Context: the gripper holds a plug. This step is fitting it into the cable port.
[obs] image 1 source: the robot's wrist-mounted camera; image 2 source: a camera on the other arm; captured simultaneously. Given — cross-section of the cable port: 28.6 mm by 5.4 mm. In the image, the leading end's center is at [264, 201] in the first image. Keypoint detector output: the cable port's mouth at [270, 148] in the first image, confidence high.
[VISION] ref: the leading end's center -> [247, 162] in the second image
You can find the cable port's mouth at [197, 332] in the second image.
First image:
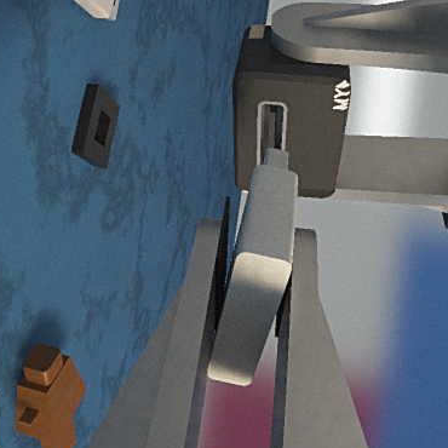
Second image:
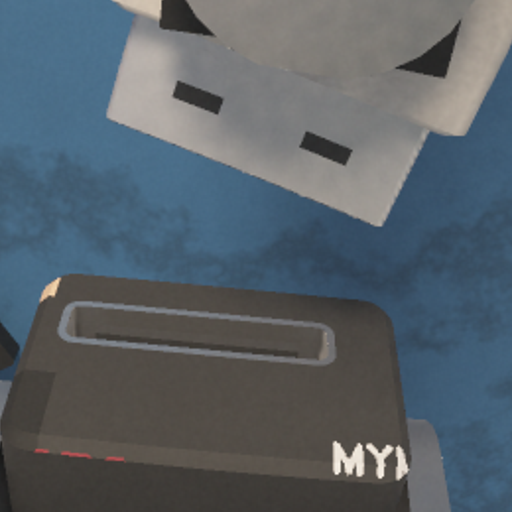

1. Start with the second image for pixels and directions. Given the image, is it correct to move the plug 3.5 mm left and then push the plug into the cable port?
No. Tilt the plug's back end 13° left, pivoting on its leading end. Roll it 10° counterclockwise, as seen from its back end. Then make that move, and push it straight in.
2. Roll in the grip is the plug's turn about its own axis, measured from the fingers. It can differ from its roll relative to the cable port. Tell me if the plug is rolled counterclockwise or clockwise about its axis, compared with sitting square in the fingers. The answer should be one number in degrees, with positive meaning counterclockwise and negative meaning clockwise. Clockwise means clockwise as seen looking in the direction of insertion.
-7
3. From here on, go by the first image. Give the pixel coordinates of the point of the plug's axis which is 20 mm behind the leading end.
[255, 259]
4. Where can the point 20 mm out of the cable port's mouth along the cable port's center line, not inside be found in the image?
[264, 206]
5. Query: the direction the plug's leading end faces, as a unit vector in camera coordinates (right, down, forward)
[0.10, -0.51, 0.85]
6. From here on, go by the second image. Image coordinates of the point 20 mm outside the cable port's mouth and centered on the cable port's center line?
[209, 173]
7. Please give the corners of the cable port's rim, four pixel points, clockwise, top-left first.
[73, 305], [326, 328], [328, 361], [63, 336]
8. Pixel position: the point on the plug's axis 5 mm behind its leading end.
[264, 117]
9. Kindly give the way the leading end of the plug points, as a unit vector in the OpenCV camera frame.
[-0.30, 0.74, 0.61]
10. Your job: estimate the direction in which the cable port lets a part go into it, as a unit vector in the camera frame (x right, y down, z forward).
[-0.07, 0.77, 0.63]
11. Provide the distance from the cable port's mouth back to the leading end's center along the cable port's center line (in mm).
21.6
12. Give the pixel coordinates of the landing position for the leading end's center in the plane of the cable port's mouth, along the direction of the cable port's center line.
[229, 336]
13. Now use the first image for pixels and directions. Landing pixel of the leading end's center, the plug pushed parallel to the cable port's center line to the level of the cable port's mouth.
[271, 138]
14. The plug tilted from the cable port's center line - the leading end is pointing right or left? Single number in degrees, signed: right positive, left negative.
+1
